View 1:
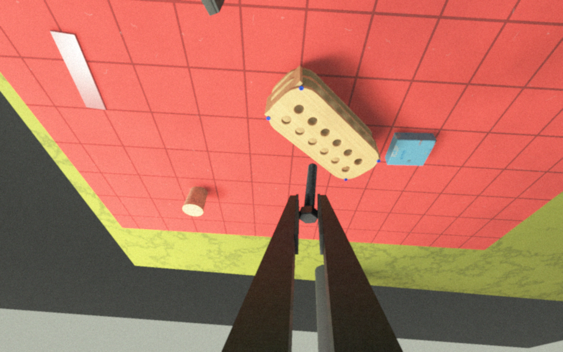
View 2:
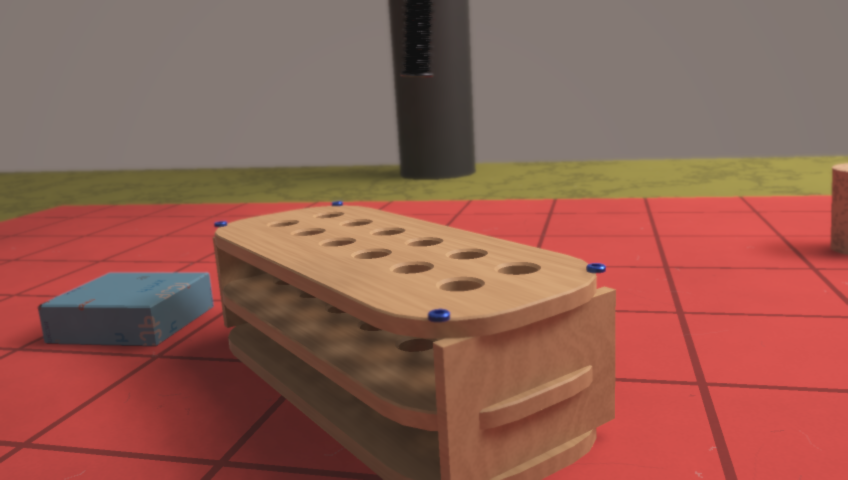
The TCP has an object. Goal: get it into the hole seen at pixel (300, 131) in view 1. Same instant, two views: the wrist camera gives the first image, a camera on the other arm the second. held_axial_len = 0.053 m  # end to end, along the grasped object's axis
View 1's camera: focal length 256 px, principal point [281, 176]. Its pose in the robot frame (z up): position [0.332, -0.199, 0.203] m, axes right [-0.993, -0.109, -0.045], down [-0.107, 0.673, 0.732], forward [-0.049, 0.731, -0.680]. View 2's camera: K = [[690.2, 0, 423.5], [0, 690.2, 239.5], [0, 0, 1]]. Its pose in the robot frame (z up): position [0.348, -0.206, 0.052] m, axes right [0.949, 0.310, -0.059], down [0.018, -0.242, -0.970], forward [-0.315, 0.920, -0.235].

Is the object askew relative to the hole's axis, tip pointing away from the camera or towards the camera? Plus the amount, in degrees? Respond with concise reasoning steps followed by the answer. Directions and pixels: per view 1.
Tip at [312, 166]
50 mm back along its center line: [308, 215]
If it were straight, that would be at [315, 216]
The difference has a component of 1.6 px towards the camera
At about 0.81 px/mm, that's 1.6 / 0.81 = 2.0 mm
Its back end leans asin(2.0 / 50) = 2° that way, so its tip points away from the camera
So: 2° away
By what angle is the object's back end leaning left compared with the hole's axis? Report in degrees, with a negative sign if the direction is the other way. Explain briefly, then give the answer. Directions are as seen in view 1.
Tip at [312, 166]
50 mm back along its center line: [308, 215]
If it were straight, that would be at [315, 216]
The difference has a component of 7.0 px left
At about 1.44 px/mm, that's 7.0 / 1.44 = 4.9 mm
Its back end leans asin(4.9 / 50) = 6° that way, so its tip points right
So: +6
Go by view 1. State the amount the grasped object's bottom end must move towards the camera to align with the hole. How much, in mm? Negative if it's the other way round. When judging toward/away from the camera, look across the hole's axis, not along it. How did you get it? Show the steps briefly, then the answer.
View 1: tip at [312, 166], hole at [300, 131]
View 2: tip at [416, 76], hole at [466, 253]
Let g be the gap along the axis, d the offset away from view 1's camera, and s the offset to the right in view 1
s ≈ 9.9 mm
In view 1 it looks 28.8 mm out along the axis: 0.6 g + 0.8 d - 0.03 s = 28.8
In view 2 it looks 41.4 mm out along the axis: 0.97 g + 0.26 d + 0.02 s = 41.4
Solving: g = 41.0 mm, d = 5.6 mm
So: +5.6
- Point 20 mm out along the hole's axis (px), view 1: [300, 145]
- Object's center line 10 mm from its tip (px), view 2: [418, 30]
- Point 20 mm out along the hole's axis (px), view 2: [462, 169]
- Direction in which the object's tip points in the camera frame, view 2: [-0.03, 0.96, 0.28]
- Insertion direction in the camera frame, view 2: [0.06, 0.97, 0.23]
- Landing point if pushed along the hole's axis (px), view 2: [427, 249]
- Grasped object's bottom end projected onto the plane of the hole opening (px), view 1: [311, 135]
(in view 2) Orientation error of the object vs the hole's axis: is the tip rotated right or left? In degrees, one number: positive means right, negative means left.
-5
